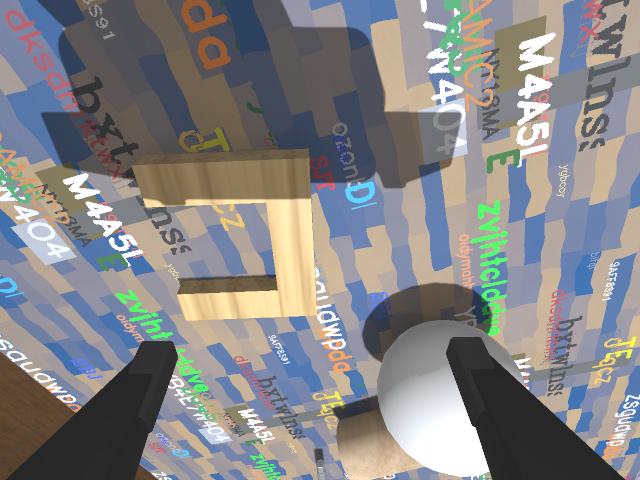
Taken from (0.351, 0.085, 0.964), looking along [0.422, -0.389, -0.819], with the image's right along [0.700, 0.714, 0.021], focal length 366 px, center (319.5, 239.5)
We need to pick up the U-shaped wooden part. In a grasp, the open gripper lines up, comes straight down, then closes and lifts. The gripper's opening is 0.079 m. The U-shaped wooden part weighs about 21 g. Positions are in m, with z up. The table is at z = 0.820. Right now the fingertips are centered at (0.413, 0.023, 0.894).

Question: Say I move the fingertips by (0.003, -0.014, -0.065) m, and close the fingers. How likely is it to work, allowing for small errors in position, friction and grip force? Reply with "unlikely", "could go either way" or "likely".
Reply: could go either way

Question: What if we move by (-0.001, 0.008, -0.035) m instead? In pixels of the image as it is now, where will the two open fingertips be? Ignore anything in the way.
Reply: (214, 257) and (434, 255)

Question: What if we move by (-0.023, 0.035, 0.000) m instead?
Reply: (175, 230) and (520, 228)

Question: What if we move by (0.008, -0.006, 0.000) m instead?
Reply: (189, 370) and (445, 367)

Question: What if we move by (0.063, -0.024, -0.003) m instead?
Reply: (283, 443) and (481, 440)
